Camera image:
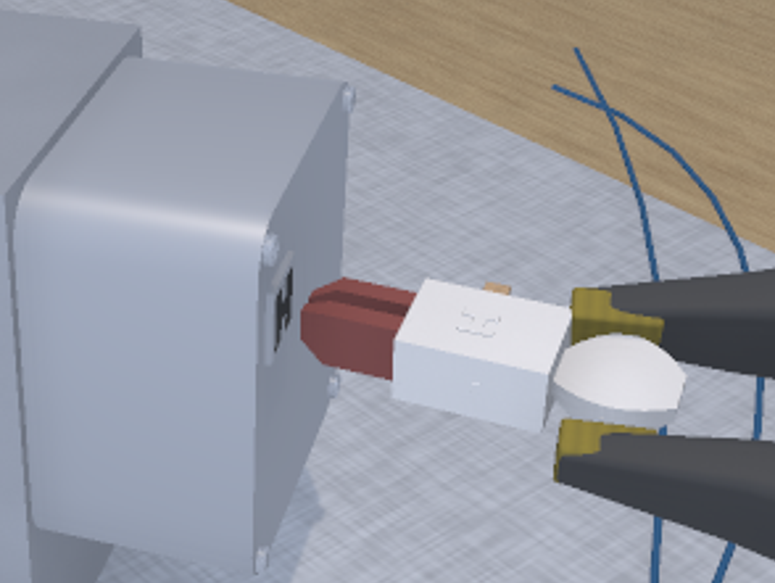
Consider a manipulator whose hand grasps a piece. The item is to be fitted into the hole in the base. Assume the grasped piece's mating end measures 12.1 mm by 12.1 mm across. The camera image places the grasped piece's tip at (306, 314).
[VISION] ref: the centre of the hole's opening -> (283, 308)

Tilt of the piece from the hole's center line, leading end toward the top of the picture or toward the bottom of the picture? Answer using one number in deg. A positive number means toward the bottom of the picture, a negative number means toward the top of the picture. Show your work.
Leading end at (306, 314)
50 mm back along its center line: (572, 374)
If it were straight, that would be at (577, 359)
The difference has a component of 15.5 px toward the bottom of the picture
At about 5.55 px/mm, that's 15.5 / 5.55 = 2.8 mm
Its back end leans asin(2.8 / 50) = 3° that way, so its leading end points toward the top of the picture
Final answer: -3

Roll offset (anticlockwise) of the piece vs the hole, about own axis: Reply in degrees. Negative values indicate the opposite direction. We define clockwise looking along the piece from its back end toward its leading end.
5

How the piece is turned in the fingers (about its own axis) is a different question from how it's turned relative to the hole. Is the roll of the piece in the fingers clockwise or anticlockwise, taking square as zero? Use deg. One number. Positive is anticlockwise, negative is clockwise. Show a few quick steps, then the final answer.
Across its leading end, its midline runs from (306, 328) to (306, 300)
Square in the fingers, that would run from (308, 325) to (305, 304)
So it's rolled about 17° clockwise
Final answer: -17

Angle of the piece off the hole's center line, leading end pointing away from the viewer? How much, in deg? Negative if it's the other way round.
5

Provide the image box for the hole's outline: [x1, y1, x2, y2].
[274, 263, 292, 353]

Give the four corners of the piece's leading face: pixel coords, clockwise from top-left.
(313, 290), (312, 318), (300, 339), (300, 311)

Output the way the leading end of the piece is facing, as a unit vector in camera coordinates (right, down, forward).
[-0.89, -0.20, 0.40]

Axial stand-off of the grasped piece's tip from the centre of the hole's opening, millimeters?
5.2 mm

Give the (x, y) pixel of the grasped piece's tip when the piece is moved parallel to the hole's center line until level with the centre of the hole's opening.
(280, 310)

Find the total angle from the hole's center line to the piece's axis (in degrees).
6°
